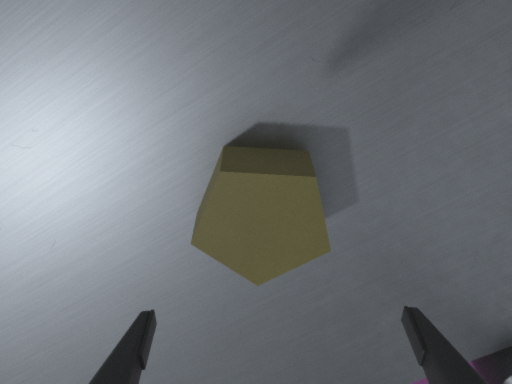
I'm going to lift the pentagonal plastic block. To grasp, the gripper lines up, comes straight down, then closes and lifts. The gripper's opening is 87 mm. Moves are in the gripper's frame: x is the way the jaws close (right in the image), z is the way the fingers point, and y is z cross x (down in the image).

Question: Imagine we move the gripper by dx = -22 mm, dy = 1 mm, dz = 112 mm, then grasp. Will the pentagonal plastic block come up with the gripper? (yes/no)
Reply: no

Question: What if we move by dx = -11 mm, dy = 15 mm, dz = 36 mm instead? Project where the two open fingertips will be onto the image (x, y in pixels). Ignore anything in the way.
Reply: (149, 279) and (346, 277)

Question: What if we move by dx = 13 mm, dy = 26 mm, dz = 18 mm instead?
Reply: (203, 326) and (409, 323)

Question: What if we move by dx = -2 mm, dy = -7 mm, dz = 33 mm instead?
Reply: (164, 243) and (375, 240)

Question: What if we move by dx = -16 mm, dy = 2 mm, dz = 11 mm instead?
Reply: (121, 297) and (351, 294)

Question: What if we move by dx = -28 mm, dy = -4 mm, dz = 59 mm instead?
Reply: (119, 216) and (305, 213)

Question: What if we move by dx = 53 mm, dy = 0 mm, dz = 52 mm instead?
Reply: (293, 228) and (481, 226)
